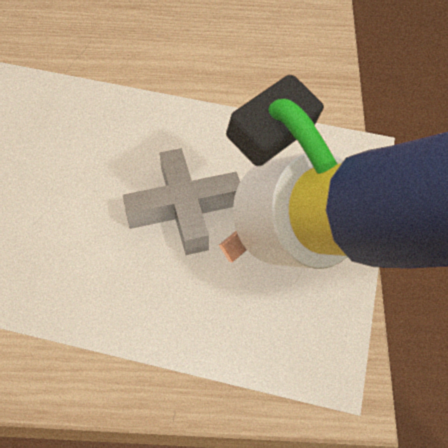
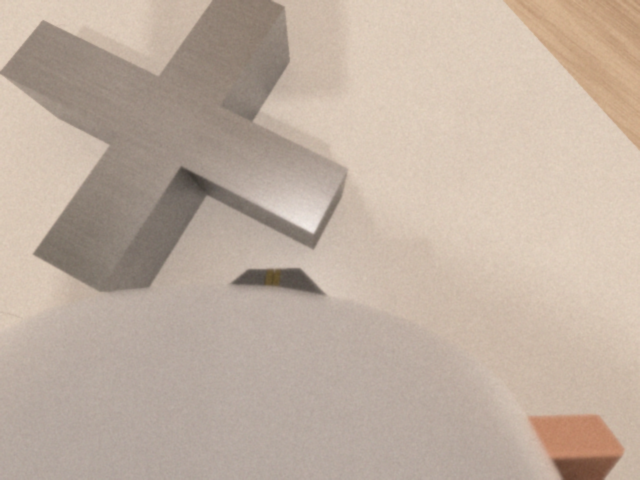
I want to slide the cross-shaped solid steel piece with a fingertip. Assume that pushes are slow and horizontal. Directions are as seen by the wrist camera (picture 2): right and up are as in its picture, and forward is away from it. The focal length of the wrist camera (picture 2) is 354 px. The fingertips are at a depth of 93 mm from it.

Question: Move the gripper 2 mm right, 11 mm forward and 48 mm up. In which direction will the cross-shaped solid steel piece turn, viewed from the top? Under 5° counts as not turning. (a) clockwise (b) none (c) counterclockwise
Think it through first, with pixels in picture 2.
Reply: The push goes from (275, 282) to (287, 111).
In picture 2, it goes mostly up.
The center of mass is at (184, 140).
The push's line passes right of the center of mass.
Pushing up, right of the center of mass, turns it counterclockwise.
Answer: c

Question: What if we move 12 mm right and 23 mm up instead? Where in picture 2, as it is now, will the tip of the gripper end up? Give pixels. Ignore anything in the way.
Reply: (322, 192)
